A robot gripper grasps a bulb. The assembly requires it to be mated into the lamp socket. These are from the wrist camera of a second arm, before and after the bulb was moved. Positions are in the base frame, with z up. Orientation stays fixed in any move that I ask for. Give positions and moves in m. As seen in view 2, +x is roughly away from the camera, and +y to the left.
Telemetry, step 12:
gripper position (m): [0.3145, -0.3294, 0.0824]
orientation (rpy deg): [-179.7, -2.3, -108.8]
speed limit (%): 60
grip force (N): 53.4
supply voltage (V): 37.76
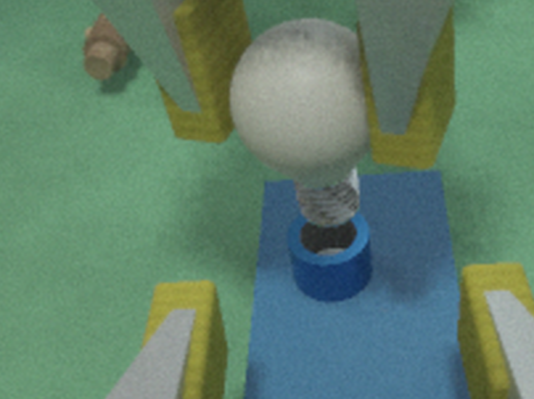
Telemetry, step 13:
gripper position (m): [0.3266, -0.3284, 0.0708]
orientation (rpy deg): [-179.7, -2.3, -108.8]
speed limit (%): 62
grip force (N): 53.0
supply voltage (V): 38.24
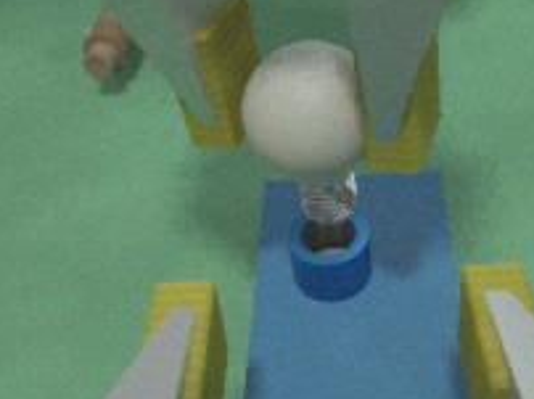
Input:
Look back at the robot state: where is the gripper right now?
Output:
[0.3266, -0.3284, 0.0708]
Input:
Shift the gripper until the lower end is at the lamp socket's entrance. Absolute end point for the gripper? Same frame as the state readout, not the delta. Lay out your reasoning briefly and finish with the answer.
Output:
Now at [0.3266, -0.3284, 0.0708]
Move by [0.0021, 0.0016, -0.0113]
x: 0.3266 + 0.0021 = 0.3287
y: -0.3284 + 0.0016 = -0.3268
z: 0.0708 - 0.0113 = 0.0595
Answer: [0.3287, -0.3268, 0.0595]
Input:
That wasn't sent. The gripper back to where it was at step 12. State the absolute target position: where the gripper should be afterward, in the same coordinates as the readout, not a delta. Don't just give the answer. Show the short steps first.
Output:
Now at [0.3266, -0.3284, 0.0708]
Move by [-0.0121, -0.0010, 0.0116]
x: 0.3266 - 0.0121 = 0.3145
y: -0.3284 - 0.0010 = -0.3294
z: 0.0708 + 0.0116 = 0.0824
Answer: [0.3145, -0.3294, 0.0824]
